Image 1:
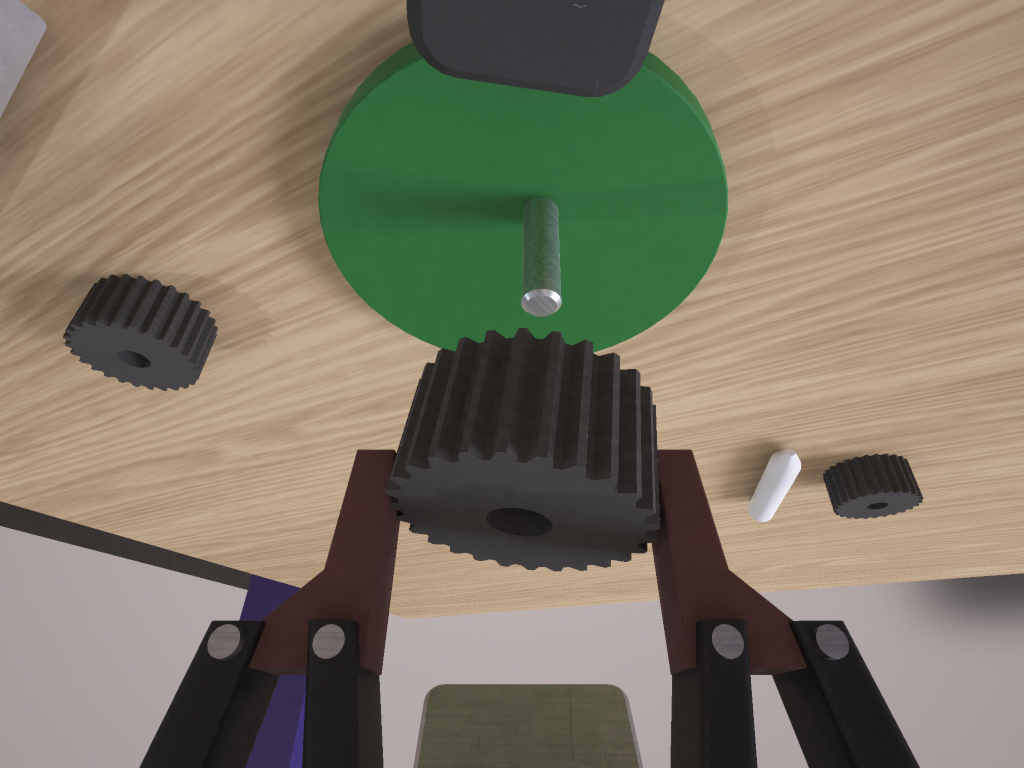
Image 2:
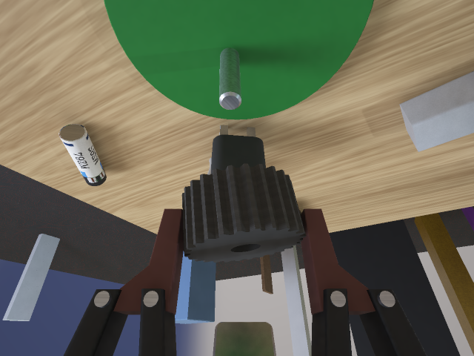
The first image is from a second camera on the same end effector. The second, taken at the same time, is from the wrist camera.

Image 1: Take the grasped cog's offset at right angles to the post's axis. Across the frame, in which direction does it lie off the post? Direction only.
left
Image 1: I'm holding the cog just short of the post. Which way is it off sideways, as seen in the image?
Left.
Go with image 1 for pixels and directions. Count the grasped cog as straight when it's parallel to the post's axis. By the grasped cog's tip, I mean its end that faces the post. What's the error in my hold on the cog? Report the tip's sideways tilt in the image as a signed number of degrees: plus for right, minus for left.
6°
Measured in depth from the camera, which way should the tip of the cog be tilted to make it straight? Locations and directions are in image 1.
Toward the camera
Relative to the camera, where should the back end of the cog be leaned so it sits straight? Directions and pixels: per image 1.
Away from the camera
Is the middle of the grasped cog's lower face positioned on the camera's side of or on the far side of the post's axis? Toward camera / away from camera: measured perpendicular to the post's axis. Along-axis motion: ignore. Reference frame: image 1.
Camera's side
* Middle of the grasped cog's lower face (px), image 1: (534,410)
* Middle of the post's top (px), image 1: (541,306)
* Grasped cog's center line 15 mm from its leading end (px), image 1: (525,476)
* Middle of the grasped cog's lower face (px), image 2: (237,193)
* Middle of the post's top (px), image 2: (230,102)
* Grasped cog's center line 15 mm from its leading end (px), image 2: (242,226)
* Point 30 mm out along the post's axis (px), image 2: (231,151)
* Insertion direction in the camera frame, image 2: [-0.02, -0.84, 0.55]
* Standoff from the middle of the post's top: 41.0 mm
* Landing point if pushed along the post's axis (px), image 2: (235,125)
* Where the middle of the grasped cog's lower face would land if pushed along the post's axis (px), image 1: (534,265)
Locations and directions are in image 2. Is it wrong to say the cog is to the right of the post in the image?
No
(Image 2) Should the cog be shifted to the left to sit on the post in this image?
Yes
